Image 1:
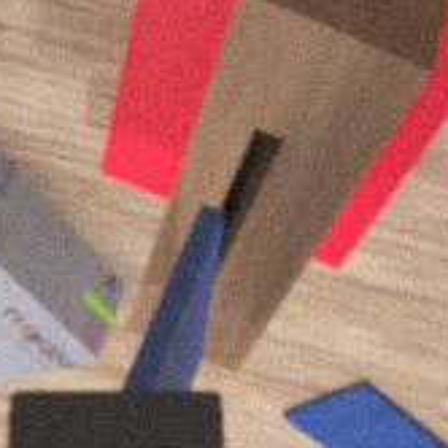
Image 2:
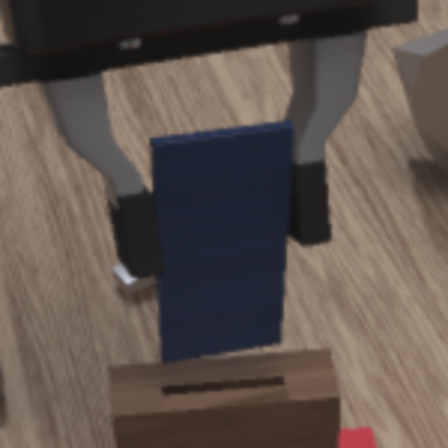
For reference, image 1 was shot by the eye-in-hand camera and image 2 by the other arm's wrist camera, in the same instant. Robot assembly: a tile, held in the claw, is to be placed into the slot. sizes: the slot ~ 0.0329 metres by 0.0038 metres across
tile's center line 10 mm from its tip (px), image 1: (175, 357)
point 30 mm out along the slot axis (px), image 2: (217, 288)
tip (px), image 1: (201, 294)
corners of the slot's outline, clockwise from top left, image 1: (254, 127), (284, 139), (204, 303), (181, 294)
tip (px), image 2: (221, 351)
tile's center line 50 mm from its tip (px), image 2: (222, 172)
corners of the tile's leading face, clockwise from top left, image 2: (160, 357), (278, 337), (281, 344), (162, 364)
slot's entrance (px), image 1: (226, 228)
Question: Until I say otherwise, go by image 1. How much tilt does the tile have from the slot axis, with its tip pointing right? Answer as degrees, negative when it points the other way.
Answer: +3
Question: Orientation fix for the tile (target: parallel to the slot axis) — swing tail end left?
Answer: no
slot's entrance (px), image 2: (223, 385)
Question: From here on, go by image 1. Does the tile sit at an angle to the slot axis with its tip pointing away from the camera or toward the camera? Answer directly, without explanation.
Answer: toward
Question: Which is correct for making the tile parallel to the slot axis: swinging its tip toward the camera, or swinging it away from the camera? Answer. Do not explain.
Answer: away
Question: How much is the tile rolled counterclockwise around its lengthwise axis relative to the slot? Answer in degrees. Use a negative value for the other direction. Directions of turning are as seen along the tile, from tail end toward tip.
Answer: +11
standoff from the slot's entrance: 11.4 mm
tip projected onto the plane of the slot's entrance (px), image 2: (223, 386)
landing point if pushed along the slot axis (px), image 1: (224, 227)
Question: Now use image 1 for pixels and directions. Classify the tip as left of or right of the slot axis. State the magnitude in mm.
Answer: left, 0.2 mm
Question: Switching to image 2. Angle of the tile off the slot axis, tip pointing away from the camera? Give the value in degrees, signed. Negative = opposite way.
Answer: +3
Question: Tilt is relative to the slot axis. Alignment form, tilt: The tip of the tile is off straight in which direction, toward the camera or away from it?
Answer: The tip is off straight by 3° away from the camera.
